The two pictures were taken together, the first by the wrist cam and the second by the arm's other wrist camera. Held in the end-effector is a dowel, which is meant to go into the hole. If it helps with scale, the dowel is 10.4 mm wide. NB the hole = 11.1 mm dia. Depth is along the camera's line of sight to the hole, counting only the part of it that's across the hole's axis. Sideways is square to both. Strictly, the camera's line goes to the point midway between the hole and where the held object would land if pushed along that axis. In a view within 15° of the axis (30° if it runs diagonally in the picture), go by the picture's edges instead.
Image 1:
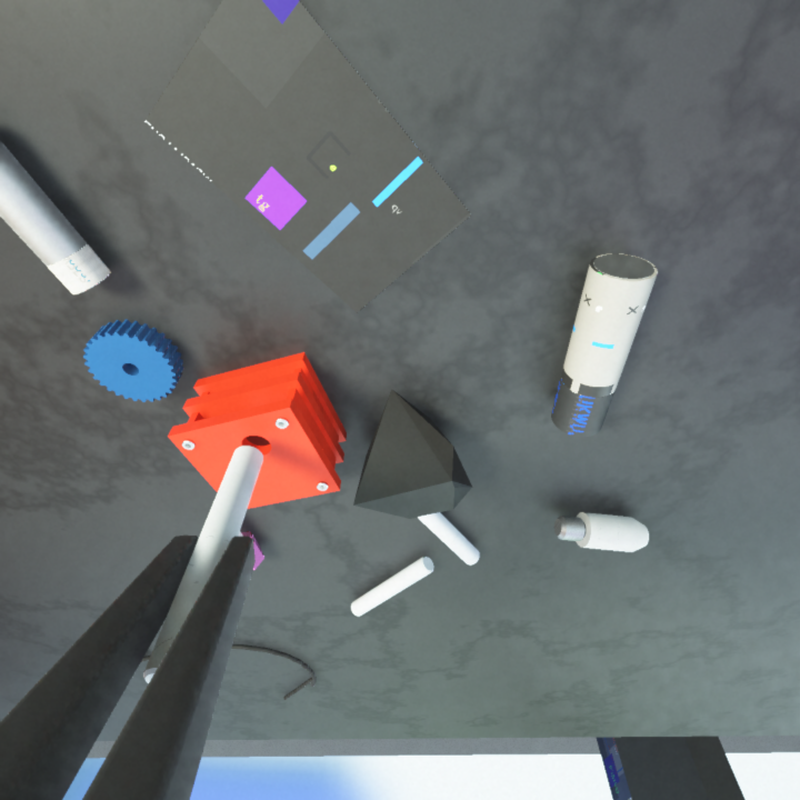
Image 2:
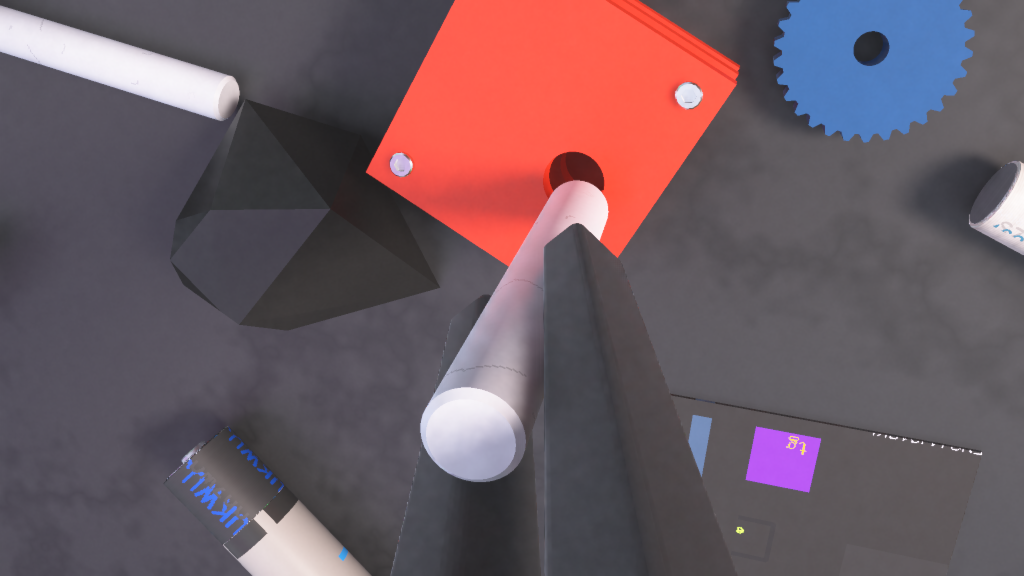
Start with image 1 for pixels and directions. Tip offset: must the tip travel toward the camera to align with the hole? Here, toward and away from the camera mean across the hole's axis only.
no
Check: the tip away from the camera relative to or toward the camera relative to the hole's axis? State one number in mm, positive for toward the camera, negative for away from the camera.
3.4
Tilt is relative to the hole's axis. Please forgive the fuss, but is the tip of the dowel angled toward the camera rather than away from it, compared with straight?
No
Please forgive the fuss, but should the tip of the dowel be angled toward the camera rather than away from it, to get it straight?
Yes
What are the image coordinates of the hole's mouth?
(256, 445)
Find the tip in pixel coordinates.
(249, 455)
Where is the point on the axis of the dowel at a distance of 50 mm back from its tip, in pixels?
(202, 581)
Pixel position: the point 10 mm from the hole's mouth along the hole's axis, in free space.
(250, 465)
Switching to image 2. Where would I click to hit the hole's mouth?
(573, 182)
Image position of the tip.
(578, 208)
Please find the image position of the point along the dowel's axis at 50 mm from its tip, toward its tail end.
(522, 329)
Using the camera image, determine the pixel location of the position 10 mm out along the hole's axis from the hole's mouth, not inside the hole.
(562, 195)
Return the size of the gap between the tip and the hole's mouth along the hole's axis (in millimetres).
8.1 mm
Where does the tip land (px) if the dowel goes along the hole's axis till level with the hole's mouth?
(586, 198)
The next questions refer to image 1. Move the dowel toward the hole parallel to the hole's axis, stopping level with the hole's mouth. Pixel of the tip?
(254, 438)
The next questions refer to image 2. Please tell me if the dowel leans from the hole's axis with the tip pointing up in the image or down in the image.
up
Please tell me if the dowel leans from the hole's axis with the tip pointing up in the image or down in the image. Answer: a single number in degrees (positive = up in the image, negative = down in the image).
3
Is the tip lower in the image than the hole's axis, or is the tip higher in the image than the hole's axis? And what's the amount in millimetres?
lower, 2.7 mm
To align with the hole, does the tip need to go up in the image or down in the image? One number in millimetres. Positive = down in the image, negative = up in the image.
-2.7
